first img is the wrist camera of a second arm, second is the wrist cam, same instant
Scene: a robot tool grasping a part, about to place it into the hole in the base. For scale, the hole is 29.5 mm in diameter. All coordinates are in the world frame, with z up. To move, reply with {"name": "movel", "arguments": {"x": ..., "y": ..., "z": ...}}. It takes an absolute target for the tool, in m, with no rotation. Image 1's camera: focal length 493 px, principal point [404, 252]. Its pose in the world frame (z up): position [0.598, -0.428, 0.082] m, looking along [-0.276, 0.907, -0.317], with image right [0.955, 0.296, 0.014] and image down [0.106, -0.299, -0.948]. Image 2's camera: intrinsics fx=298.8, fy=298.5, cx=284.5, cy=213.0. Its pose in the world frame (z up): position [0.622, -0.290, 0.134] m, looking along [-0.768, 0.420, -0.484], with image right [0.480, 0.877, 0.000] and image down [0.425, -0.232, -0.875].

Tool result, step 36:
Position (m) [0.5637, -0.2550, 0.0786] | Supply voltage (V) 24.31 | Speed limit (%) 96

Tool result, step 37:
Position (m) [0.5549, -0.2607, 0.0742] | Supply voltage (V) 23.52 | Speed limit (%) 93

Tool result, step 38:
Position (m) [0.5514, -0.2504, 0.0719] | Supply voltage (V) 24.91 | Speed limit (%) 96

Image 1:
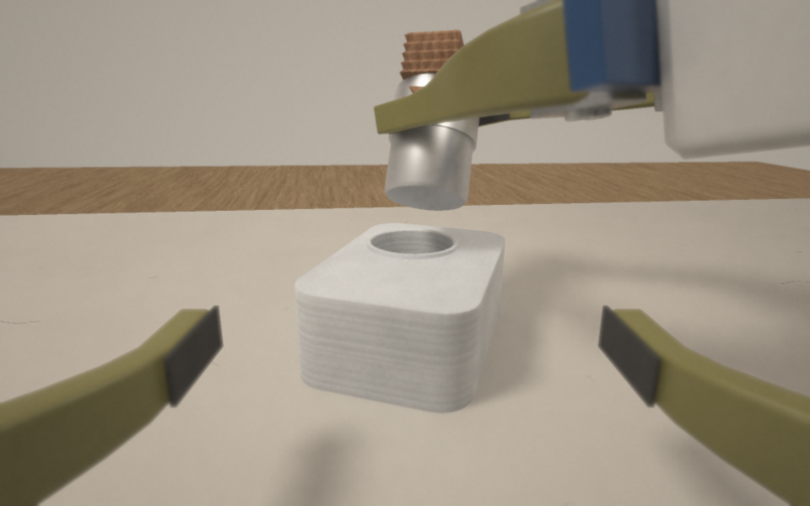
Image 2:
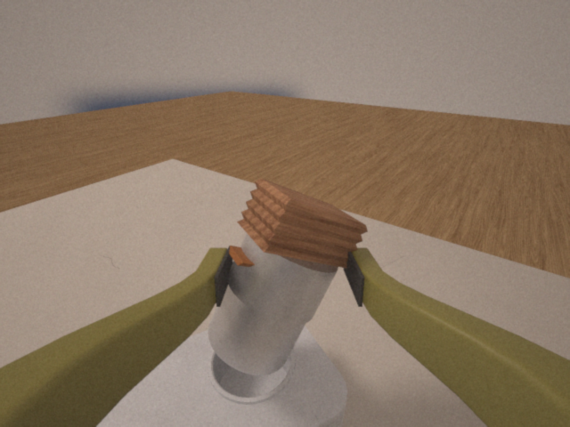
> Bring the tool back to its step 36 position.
{"name": "movel", "arguments": {"x": 0.5637, "y": -0.2550, "z": 0.0786}}
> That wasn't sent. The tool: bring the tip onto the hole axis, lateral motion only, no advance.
{"name": "movel", "arguments": {"x": 0.5461, "y": -0.2472, "z": 0.0719}}
